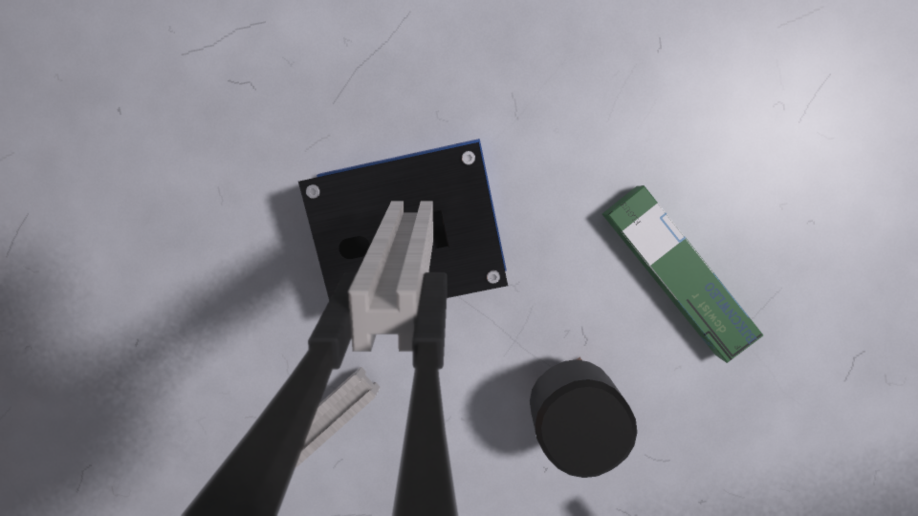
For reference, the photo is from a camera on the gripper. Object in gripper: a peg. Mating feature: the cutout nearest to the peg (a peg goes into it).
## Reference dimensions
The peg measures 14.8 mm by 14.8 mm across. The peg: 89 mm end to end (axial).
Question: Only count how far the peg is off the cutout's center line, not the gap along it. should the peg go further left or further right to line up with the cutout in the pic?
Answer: further right
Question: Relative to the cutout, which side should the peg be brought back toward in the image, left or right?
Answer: Right
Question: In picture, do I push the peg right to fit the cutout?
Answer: Yes
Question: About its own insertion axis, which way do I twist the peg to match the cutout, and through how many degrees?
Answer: Counterclockwise, through 12 degrees.
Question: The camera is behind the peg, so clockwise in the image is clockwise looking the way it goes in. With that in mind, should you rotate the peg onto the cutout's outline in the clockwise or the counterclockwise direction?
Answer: Rotate it in the counterclockwise direction.
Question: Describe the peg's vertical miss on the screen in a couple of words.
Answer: Too far up
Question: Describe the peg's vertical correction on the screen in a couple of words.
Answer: Move it down
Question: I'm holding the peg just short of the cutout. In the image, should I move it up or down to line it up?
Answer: down
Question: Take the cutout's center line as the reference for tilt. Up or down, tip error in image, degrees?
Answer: Up 8°
